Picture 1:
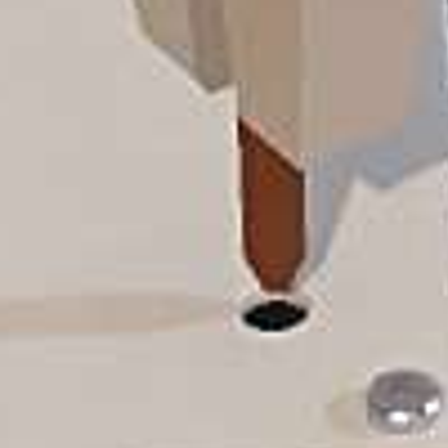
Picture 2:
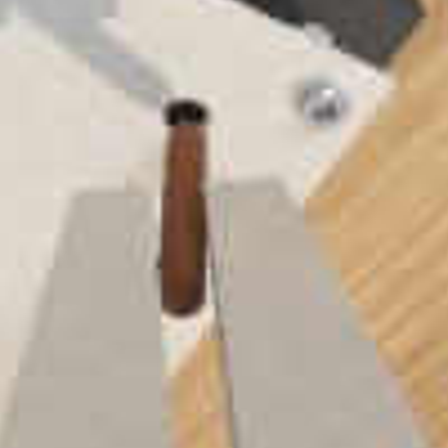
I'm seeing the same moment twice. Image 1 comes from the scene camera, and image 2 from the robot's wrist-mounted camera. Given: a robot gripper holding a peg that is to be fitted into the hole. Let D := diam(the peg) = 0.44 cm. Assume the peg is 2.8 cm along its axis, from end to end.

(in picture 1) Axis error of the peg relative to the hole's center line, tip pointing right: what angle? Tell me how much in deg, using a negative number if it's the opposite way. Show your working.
Tip at (275, 285)
10 mm back along its center line: (271, 163)
If it were straight, that would be at (268, 173)
The difference has a component of 3.8 px right
At about 14.63 px/mm, that's 3.8 / 14.63 = 0.3 mm
Its rear end leans asin(0.3 / 10) = 2° that way, so its tip points left
So: -2
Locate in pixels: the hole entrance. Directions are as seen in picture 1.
(274, 305)
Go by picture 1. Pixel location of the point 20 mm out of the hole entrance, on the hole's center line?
(259, 77)
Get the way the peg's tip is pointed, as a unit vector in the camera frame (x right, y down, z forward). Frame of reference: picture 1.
[0.01, 0.88, 0.48]
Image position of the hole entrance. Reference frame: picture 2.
(185, 120)
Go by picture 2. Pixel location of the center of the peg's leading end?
(187, 129)
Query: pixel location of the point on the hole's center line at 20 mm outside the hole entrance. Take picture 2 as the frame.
(201, 249)
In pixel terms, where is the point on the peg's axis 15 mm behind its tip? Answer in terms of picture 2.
(184, 214)
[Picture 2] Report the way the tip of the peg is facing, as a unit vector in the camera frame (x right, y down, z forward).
[0.07, -0.38, 0.92]
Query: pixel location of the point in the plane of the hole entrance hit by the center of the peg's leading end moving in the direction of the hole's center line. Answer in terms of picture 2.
(186, 119)
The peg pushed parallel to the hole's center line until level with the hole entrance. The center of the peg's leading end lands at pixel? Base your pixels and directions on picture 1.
(277, 305)
